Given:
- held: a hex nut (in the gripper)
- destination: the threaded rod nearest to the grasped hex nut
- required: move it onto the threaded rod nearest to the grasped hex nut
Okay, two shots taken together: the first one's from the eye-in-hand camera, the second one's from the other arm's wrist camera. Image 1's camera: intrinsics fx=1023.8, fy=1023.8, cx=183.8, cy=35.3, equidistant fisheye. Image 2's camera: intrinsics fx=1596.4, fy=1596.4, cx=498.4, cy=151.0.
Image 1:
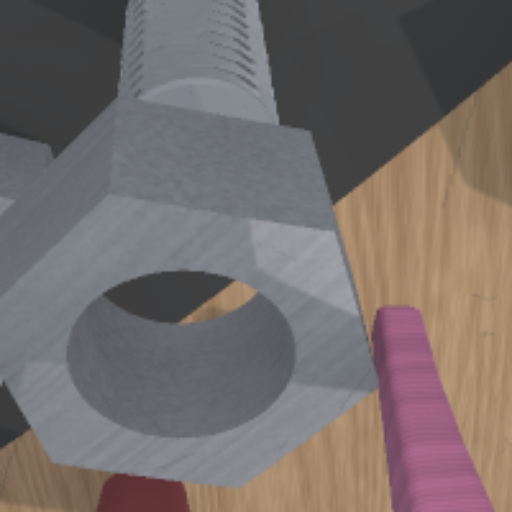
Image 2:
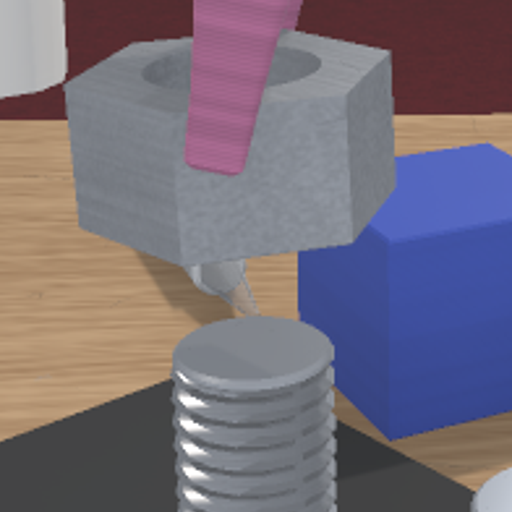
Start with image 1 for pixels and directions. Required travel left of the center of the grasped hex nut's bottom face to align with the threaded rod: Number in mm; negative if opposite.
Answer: -3
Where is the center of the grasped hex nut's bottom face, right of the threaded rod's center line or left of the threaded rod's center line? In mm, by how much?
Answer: left, 3 mm
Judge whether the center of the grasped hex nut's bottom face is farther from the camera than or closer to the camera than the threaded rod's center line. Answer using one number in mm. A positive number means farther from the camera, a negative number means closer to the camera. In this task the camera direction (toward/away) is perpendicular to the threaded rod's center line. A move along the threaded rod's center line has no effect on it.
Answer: 0
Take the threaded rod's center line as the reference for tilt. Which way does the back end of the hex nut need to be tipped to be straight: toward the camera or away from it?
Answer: The back end needs to be tipped away from the camera.
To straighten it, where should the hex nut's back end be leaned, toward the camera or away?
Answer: It should be leaned away from the camera.
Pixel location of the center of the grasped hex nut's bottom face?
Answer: [179, 248]
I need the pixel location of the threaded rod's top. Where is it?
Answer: [197, 151]
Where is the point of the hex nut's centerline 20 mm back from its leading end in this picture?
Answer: [181, 358]
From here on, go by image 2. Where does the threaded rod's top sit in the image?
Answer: [252, 346]
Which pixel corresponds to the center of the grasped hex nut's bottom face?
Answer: [242, 208]
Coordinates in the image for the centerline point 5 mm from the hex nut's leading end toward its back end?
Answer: [240, 174]
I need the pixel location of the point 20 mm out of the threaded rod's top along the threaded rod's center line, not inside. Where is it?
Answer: [248, 217]
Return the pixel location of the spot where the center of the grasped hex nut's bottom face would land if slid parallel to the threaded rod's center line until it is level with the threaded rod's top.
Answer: [247, 354]
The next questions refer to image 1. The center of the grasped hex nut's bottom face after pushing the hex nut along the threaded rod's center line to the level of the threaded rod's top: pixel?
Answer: [178, 149]
